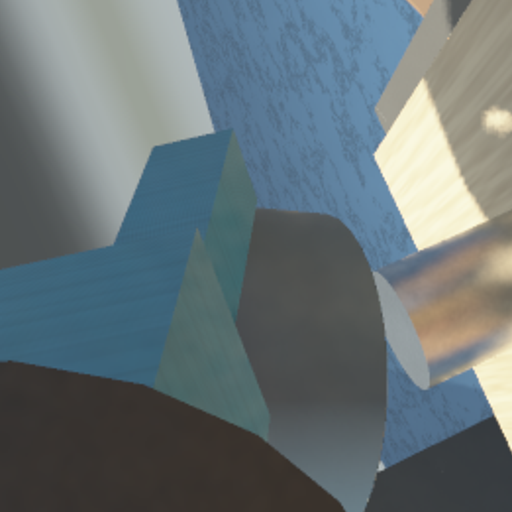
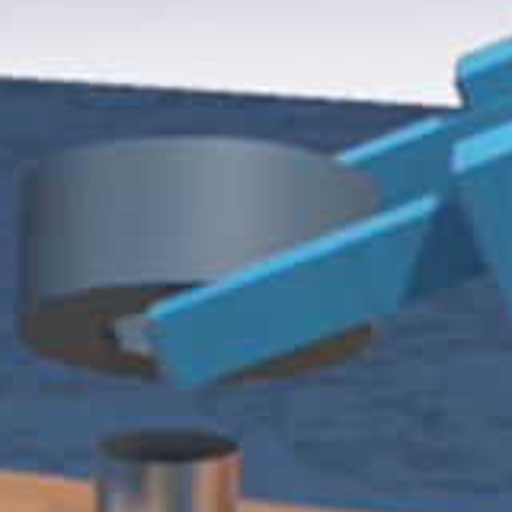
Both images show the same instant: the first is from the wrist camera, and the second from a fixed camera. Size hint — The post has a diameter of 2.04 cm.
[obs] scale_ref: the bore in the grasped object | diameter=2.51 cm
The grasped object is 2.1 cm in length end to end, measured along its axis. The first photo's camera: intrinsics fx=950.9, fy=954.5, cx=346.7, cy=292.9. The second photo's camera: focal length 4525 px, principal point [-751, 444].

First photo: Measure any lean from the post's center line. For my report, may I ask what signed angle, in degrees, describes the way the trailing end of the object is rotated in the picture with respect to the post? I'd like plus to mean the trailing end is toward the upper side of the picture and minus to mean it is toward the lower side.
+23.3°

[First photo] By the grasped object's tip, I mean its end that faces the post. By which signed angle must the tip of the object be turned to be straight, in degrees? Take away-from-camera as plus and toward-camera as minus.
-18.0°

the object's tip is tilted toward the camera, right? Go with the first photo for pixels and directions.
no

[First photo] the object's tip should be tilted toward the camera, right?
yes

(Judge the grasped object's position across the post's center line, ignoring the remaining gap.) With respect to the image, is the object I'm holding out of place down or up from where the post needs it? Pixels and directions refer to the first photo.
down

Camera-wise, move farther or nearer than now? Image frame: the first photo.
Farther
